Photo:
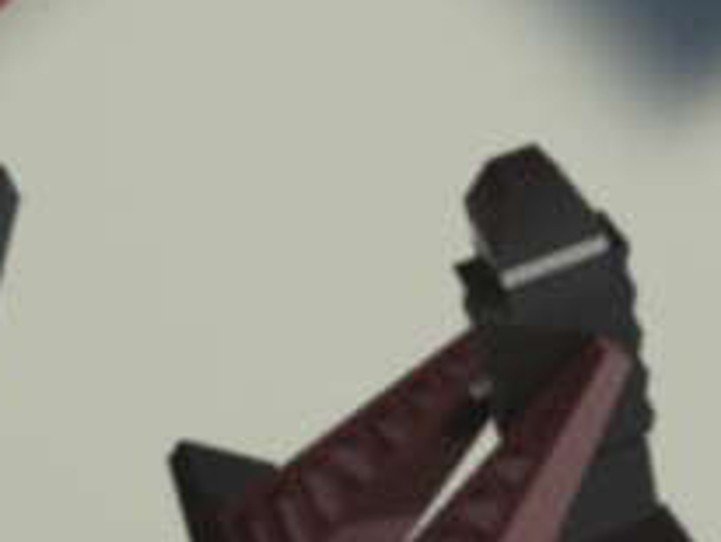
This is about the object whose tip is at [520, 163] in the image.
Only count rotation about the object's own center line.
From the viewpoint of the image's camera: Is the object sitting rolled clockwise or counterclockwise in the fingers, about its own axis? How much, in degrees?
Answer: 5° clockwise
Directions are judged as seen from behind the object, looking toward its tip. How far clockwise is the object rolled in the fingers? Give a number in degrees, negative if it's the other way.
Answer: -5
